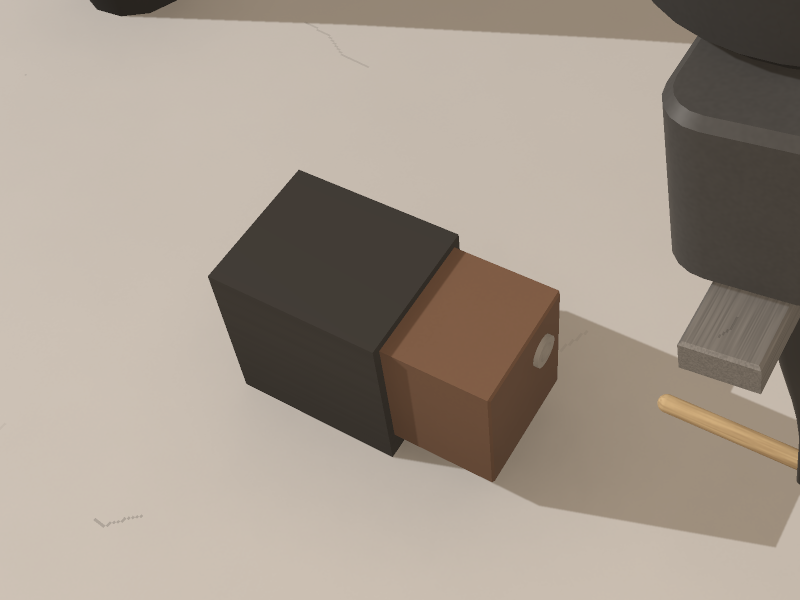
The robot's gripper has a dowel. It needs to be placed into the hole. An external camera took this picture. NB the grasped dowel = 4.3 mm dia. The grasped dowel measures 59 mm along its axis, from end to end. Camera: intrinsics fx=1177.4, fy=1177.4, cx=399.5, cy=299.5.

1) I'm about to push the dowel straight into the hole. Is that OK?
Yes. It's lined up and straight, so slide it straight in.
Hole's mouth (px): [546, 352]
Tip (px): [658, 399]
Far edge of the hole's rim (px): [548, 353]
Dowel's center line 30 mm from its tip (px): [788, 455]
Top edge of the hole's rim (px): [550, 342]
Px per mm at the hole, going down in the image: 4.3
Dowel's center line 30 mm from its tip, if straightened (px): [788, 456]
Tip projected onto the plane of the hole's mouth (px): [546, 351]
